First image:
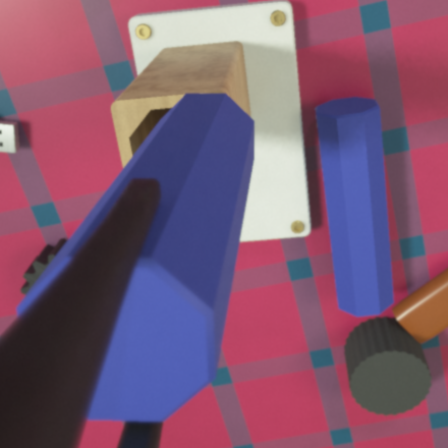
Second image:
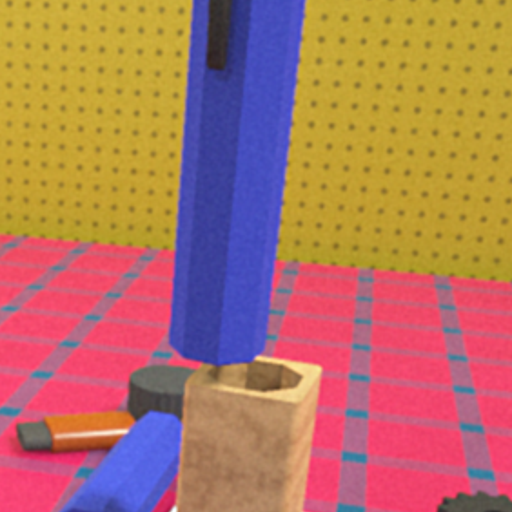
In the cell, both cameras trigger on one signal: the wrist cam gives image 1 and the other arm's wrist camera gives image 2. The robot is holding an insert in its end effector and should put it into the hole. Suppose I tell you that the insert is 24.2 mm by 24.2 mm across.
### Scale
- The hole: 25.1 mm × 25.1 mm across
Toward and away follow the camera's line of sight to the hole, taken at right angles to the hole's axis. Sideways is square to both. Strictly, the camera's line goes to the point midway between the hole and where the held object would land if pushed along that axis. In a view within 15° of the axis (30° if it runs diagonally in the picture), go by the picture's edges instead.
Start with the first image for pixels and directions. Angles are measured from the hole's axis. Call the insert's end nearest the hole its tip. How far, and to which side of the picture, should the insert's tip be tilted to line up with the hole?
2° to the left

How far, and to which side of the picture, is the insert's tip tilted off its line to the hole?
2° to the right

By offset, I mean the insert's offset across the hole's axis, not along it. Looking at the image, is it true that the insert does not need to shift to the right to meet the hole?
Yes

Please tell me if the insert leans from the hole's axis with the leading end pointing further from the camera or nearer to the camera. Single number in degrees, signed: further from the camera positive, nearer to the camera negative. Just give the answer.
+2

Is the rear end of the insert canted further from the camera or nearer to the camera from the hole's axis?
Nearer

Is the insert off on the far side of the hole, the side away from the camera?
No

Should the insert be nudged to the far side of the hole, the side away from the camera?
Yes

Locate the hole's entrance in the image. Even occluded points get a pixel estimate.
[177, 151]

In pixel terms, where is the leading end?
[208, 138]

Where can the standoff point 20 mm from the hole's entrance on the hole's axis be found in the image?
[164, 179]

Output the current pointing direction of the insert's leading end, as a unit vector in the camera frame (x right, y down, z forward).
[0.03, -0.36, 0.93]

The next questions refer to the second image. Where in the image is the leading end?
[216, 349]

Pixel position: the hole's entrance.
[255, 374]

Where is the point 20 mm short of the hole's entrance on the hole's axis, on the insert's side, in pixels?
[262, 304]

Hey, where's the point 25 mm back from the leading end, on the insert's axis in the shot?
[224, 260]

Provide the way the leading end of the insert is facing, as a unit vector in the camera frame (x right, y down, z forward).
[-0.03, 0.89, 0.45]

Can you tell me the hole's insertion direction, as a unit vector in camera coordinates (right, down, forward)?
[-0.04, 0.91, 0.41]

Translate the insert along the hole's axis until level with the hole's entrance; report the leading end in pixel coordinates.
[213, 375]

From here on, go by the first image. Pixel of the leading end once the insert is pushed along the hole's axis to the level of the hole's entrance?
[211, 129]
